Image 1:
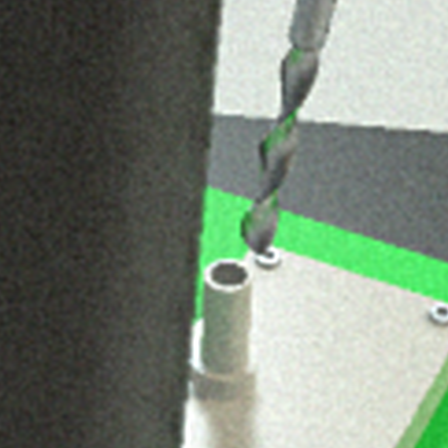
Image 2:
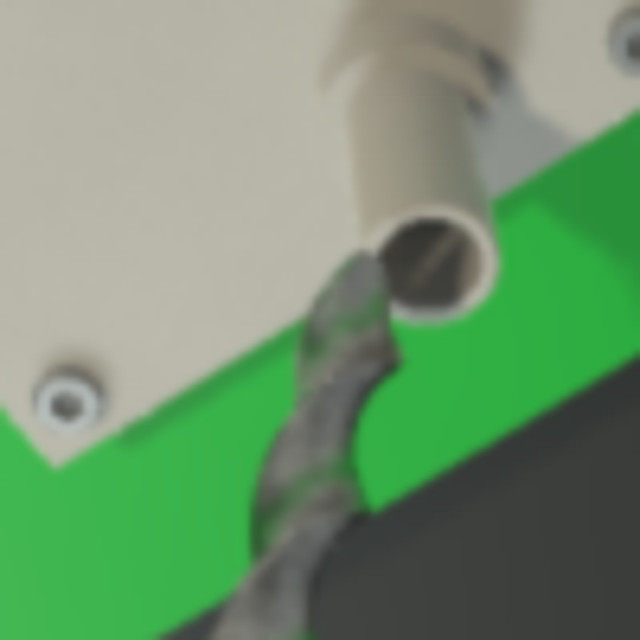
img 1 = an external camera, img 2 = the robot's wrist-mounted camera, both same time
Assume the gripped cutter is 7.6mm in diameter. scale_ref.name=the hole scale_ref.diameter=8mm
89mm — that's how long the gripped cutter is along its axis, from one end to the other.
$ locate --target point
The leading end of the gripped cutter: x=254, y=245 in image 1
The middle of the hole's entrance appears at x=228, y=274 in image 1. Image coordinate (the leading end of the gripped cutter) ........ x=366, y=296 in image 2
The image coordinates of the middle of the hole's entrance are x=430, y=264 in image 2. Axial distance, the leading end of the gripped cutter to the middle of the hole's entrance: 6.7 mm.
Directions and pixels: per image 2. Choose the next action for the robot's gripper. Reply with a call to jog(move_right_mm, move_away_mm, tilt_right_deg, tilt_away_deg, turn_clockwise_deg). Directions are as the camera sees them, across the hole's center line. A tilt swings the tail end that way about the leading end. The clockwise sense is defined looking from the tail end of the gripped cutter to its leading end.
jog(4.9, 1.9, 10, 2, 0)
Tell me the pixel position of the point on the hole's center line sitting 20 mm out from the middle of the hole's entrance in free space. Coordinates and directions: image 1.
x=232, y=199
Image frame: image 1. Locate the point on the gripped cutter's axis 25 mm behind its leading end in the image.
x=279, y=144
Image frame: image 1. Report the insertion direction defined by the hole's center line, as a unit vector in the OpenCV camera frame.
[-0.03, 0.80, 0.60]
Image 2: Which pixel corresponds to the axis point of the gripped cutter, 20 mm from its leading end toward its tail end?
x=327, y=441
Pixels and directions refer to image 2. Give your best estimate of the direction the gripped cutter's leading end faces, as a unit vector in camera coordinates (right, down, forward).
[0.15, -0.42, 0.90]
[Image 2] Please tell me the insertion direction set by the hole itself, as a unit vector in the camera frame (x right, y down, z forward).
[-0.04, -0.43, 0.90]
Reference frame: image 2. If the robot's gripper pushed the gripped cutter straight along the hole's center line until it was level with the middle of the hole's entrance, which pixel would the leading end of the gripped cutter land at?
x=361, y=251
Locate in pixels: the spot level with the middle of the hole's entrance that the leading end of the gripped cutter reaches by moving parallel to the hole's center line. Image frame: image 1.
x=252, y=270
